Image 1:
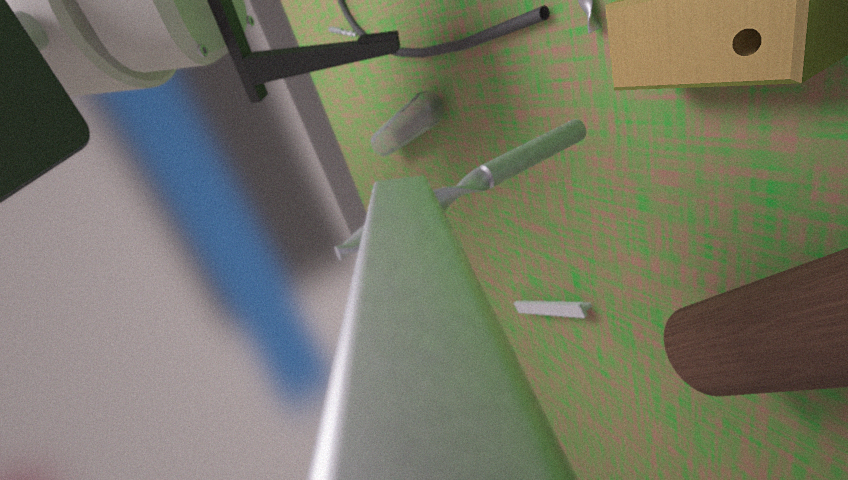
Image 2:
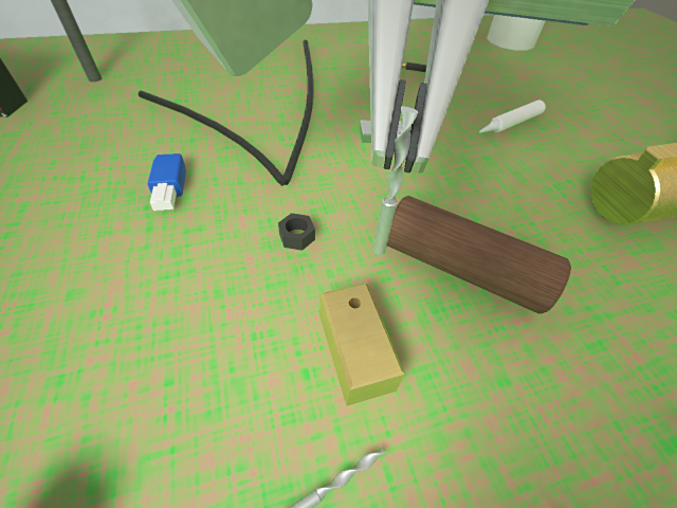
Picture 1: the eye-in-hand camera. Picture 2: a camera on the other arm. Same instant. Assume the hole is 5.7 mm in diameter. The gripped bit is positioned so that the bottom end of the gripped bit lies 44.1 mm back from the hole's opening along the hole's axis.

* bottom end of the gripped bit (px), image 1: [578, 129]
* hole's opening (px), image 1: [746, 42]
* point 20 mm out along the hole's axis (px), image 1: [687, 72]
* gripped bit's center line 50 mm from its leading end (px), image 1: [354, 244]
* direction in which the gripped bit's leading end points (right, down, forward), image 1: [0.83, -0.45, 0.32]
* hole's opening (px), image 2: [354, 303]
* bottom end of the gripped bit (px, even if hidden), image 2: [378, 250]
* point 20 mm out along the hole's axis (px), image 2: [359, 277]
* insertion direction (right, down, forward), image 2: [-0.05, 0.64, 0.76]
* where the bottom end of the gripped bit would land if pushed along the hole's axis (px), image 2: [365, 313]
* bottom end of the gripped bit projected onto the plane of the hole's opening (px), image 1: [715, 58]
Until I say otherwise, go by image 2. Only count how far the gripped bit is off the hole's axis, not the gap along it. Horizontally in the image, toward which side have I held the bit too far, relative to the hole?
The right.
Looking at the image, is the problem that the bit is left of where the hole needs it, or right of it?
It's right of it.
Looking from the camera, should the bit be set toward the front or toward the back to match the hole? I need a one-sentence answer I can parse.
It should be set toward the back.
